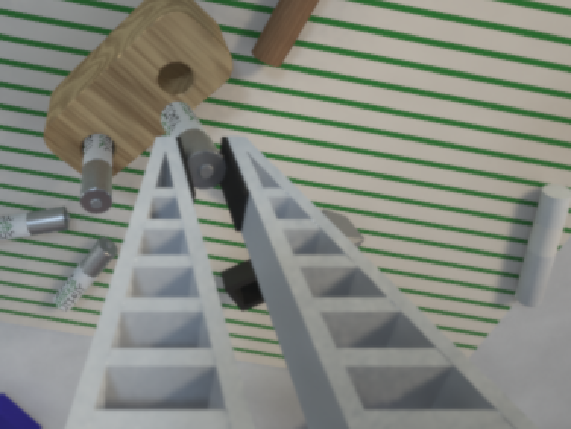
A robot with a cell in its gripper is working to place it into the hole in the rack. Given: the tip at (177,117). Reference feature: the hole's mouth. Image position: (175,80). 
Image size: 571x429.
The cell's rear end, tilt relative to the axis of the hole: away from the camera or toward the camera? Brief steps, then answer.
If it were straight, the cell would be seen about 31° from end-on
It's seen about 20° from end-on
Its rear end leans 31 - 20 = 11° toward the camera, so its tip points away from the camera
Answer: Toward
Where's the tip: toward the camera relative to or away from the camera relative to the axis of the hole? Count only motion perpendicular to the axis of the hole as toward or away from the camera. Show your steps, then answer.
Tip at (177,117), hole at (175,80)
Gap along the axis ≈ 17.0 mm
Pushed straight in, it lands at (172,92)
Its miss has a component of 11.5 px away from the camera
Scale that way ≈ 2.62 px/mm
Offset = 11.5 / 2.62 = 4.4 mm
Answer: Away
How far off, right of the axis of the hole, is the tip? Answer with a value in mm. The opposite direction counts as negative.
-1.9
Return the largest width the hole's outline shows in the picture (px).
36 px
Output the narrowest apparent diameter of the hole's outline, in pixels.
32 px
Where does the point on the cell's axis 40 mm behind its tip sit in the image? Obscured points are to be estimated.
(202,164)
